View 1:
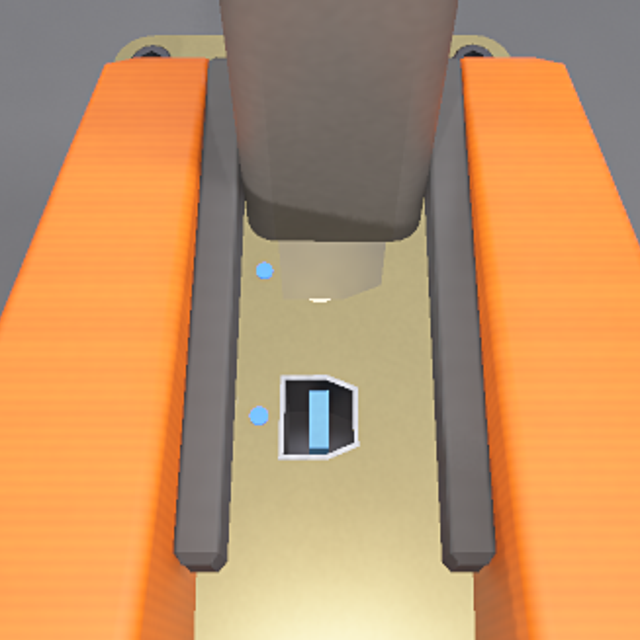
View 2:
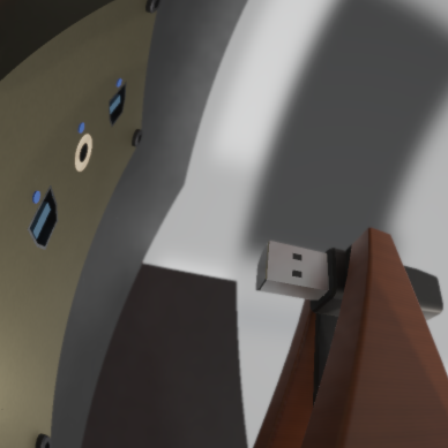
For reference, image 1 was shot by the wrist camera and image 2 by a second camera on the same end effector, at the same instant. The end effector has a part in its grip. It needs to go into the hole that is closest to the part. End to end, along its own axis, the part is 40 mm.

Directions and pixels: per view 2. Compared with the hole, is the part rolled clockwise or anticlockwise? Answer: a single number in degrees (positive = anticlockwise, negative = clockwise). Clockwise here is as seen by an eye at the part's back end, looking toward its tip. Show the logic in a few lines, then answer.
Across its tip, its midline runs from (259,288) to (262,250)
Matched to the hole, that would run from (259,288) to (262,250)
So it's rolled about 0°
Final answer: 0

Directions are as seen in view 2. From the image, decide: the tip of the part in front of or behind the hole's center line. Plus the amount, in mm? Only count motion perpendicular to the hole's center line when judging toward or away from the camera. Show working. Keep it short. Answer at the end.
View 2: tip at (261,268), hole at (45,221)
View 1: tip at (332,252), hole at (318,416)
Let g be the gap along the axis, d the offset away from view 2's camera, and s the offset downward in view 2
s ≈ 0.8 mm
In view 2 it looks 37.5 mm out along the axis: 0.87 g + 0.49 d = 37.5
In view 1 it looks 1.6 mm across the axis (right is positive): 0.89 d + 0.46 s = 1.6
Solving: g = 42.3 mm, d = 1.4 mm
Final answer: Behind, 1.4 mm

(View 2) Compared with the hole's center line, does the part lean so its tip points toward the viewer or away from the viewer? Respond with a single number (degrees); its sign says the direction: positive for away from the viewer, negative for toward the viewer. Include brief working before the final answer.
If it were straight, the part would be seen about 101° from end-on
It's seen about 102° from end-on
Its back end leans 102 - 101 = 1° away from the viewer, so its tip points toward the viewer
Final answer: -1
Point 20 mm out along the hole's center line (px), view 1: (316,354)
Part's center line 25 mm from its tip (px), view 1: (336,56)
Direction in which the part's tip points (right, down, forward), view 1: [-0.01, 0.55, 0.84]
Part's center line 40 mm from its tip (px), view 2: (425,300)
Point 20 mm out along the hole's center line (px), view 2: (141,240)
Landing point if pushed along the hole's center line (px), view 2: (47,226)
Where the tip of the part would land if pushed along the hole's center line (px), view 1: (333,416)
